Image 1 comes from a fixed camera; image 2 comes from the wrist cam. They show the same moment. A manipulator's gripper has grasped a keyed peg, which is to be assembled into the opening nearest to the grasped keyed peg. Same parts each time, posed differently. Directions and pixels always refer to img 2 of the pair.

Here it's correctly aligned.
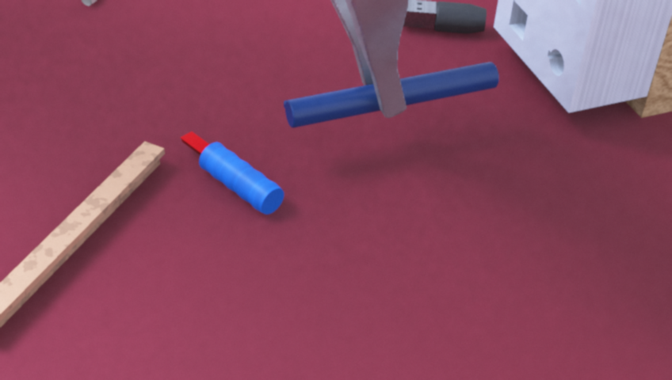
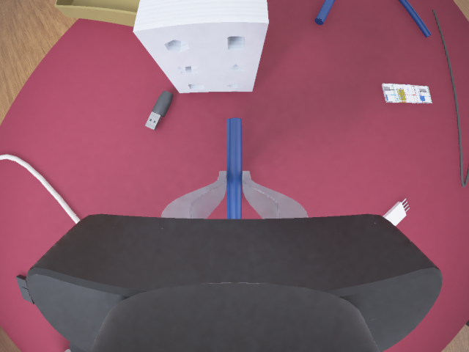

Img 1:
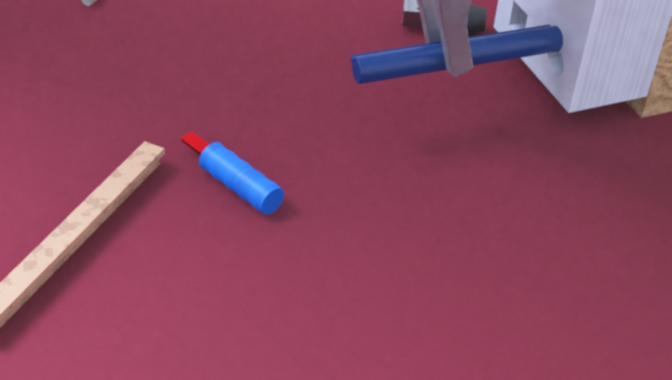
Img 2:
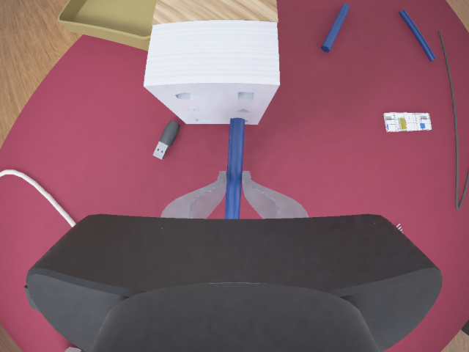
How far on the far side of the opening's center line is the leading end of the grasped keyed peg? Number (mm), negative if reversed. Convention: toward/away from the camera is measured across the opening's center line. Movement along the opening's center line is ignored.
-8

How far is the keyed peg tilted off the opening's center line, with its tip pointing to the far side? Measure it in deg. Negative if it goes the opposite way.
0

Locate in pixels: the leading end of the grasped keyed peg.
(238, 119)

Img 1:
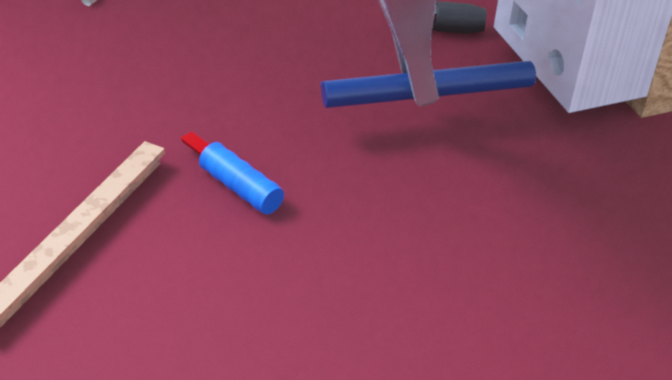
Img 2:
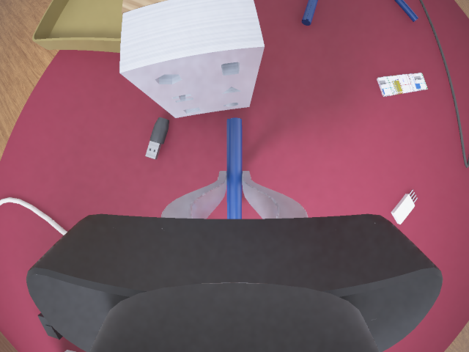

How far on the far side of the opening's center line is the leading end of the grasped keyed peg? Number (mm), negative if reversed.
+2

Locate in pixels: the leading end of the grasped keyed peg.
(235, 119)

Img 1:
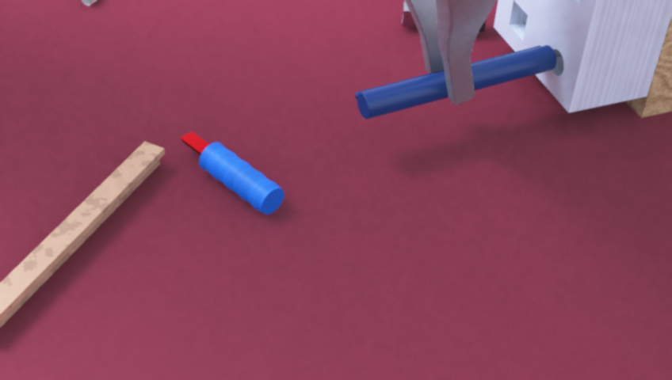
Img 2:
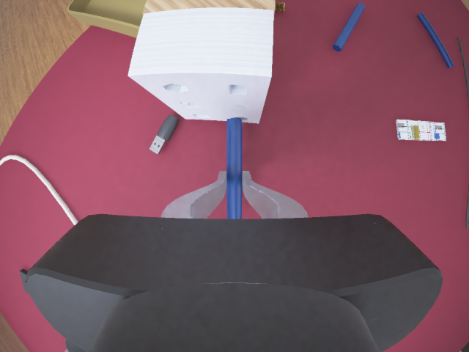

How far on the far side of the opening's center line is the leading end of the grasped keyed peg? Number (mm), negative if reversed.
+1

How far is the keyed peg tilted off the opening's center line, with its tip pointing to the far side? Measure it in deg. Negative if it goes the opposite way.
0

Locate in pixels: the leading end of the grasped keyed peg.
(235, 119)
